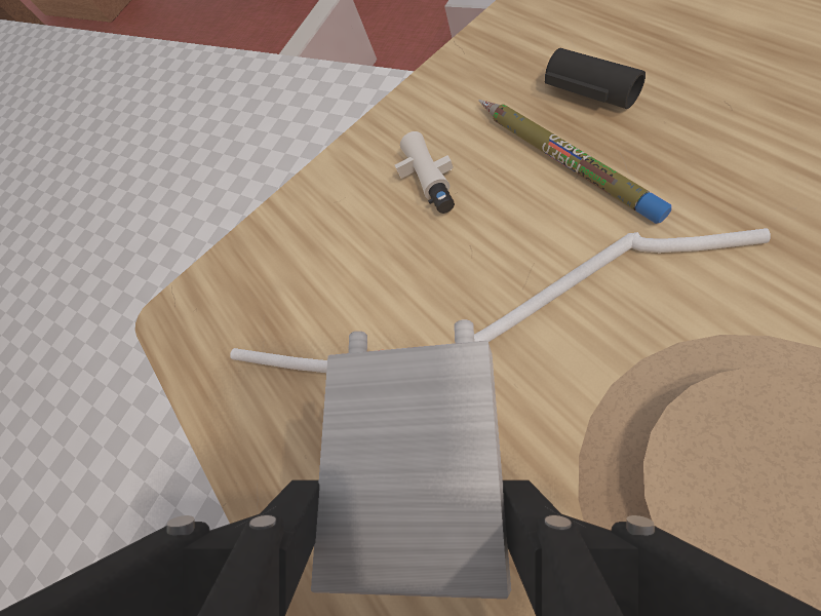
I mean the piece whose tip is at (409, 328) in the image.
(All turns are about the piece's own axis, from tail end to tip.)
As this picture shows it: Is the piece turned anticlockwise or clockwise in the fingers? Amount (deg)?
Anticlockwise, 15°
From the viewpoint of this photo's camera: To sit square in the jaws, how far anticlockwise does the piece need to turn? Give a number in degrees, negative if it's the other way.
-15
